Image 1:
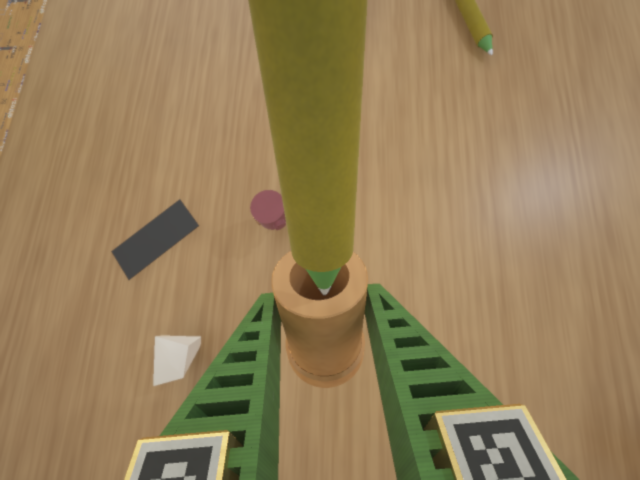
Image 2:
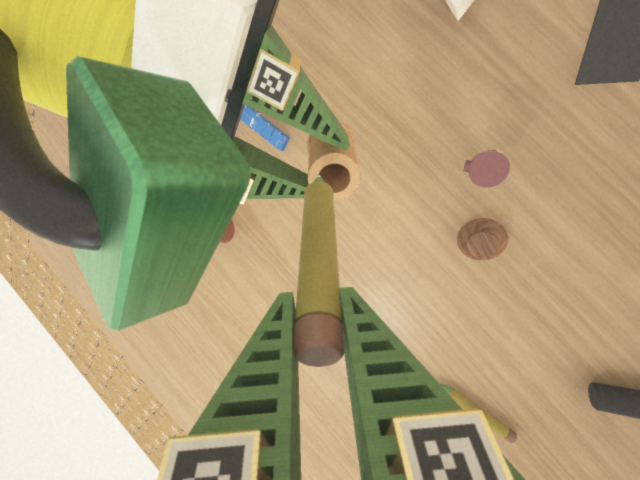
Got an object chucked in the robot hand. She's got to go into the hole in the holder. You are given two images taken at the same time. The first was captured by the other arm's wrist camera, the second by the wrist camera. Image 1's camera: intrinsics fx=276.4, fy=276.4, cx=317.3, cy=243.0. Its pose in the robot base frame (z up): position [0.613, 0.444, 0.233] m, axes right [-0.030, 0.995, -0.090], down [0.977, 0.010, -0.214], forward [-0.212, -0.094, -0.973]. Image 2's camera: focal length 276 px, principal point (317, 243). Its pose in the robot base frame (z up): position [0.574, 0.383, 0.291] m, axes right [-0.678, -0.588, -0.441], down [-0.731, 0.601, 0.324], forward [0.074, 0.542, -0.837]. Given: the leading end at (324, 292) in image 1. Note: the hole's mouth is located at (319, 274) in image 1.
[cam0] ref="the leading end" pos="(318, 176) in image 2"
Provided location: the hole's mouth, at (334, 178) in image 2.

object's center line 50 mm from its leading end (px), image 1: (312, 74)
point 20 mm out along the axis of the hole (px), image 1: (314, 222)
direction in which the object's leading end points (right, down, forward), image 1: [0.05, 0.71, 0.70]
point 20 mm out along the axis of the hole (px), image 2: (336, 199)
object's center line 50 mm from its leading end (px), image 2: (318, 241)
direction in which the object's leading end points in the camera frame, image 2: [0.00, -0.67, 0.74]
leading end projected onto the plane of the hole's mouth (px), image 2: (318, 173)
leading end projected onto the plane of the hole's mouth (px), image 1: (325, 299)
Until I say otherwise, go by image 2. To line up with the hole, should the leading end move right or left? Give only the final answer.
right
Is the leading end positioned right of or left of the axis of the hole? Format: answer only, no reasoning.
left
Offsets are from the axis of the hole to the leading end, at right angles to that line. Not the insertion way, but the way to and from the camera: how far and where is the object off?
3.7 mm too close to the camera
